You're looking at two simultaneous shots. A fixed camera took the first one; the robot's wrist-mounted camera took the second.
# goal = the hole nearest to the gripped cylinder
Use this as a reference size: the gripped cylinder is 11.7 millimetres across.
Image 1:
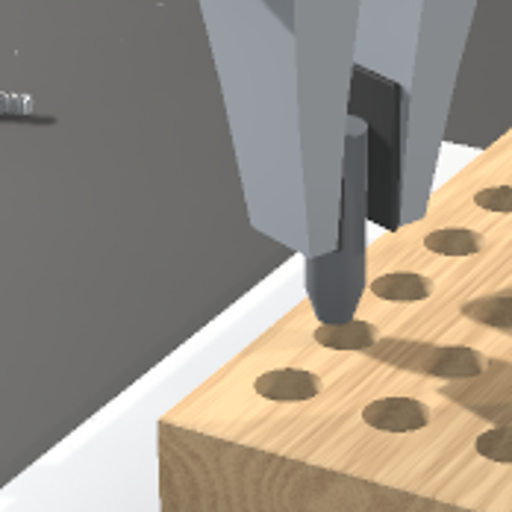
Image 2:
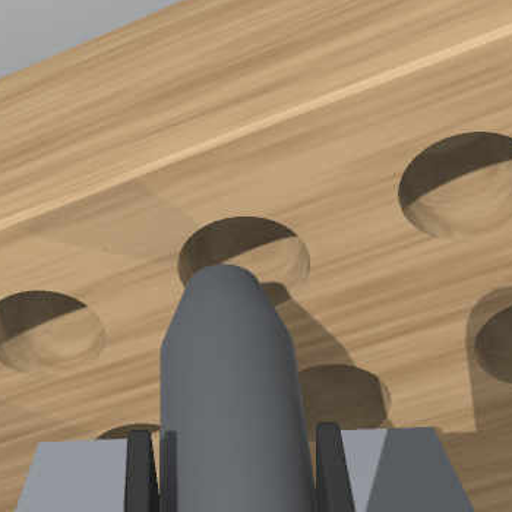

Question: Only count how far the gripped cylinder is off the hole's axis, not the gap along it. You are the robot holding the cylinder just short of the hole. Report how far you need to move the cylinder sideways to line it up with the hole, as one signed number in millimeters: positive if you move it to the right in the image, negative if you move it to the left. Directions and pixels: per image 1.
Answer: +2.4 mm

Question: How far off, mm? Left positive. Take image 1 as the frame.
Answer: 2.4 mm

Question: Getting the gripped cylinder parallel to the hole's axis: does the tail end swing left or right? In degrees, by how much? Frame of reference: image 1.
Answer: 0°

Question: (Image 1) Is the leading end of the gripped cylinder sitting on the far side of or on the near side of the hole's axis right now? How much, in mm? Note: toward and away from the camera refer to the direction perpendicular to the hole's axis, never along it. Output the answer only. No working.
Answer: 0.4 mm to the near side
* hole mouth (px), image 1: [347, 334]
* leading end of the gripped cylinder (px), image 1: [334, 316]
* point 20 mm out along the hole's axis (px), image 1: [347, 242]
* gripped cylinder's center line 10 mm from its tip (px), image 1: [335, 270]
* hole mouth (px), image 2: [243, 266]
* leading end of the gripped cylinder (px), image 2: [223, 291]
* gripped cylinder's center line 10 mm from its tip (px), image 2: [229, 383]
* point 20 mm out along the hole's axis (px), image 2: [259, 455]
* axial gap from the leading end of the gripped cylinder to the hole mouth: 4.2 mm
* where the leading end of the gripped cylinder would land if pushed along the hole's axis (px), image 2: [221, 258]
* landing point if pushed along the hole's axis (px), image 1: [334, 335]
